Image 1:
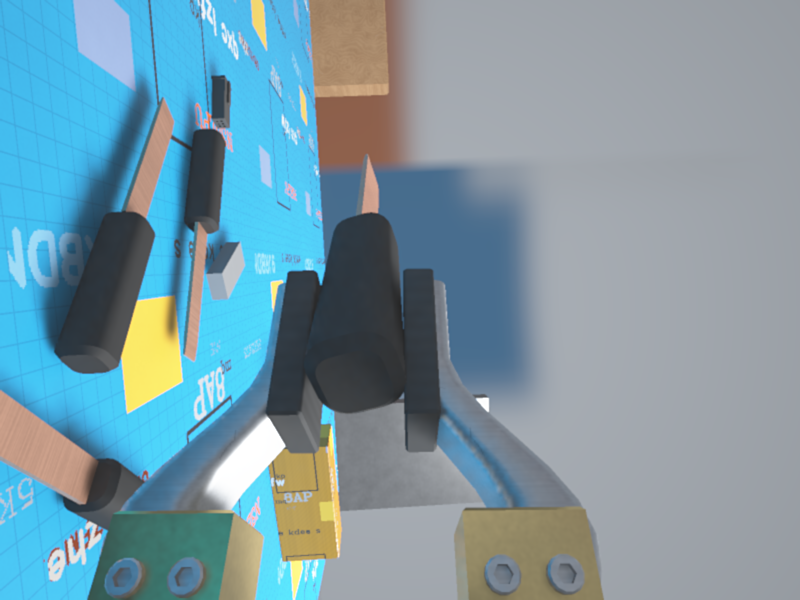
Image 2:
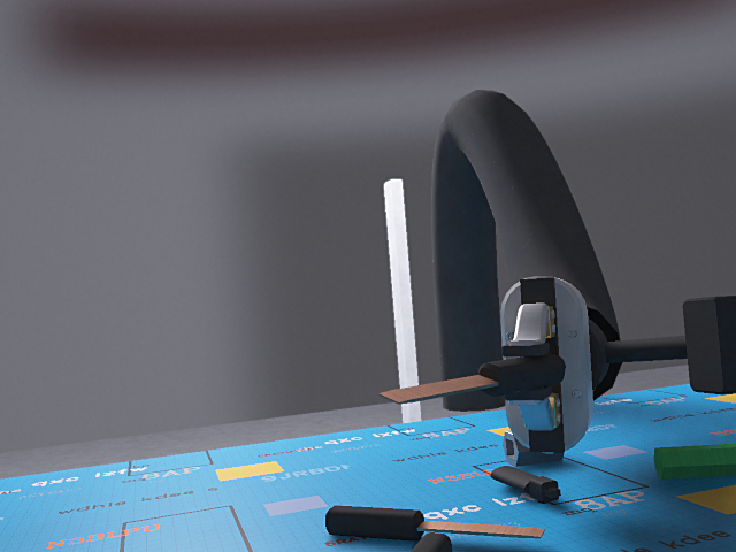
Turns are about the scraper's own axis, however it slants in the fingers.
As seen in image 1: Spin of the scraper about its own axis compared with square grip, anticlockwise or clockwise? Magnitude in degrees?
15.4 degrees anticlockwise
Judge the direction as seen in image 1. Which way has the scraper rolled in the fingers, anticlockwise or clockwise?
anticlockwise
